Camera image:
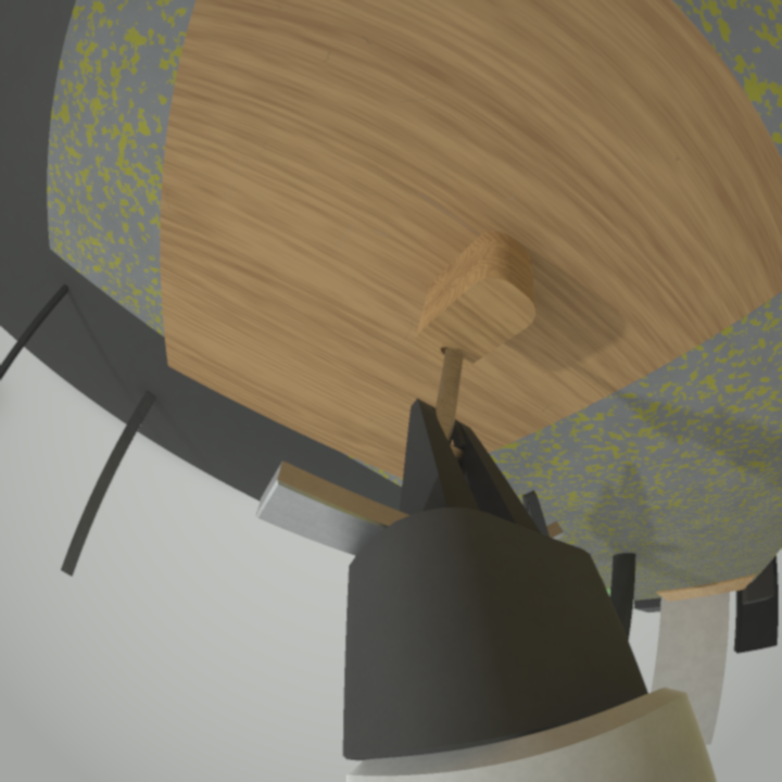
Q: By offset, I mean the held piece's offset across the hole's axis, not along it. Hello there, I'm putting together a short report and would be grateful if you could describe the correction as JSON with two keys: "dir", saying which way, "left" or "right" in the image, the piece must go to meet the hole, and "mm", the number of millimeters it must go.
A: {"dir": "left", "mm": 2}
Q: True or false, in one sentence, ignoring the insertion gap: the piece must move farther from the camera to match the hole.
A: True, it must move farther from the camera.
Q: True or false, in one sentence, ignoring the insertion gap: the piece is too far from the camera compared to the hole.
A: False, it is not too far from the camera.
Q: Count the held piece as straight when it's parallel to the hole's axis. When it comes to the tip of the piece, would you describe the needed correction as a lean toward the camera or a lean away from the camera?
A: Toward
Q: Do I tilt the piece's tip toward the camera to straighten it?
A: Yes.
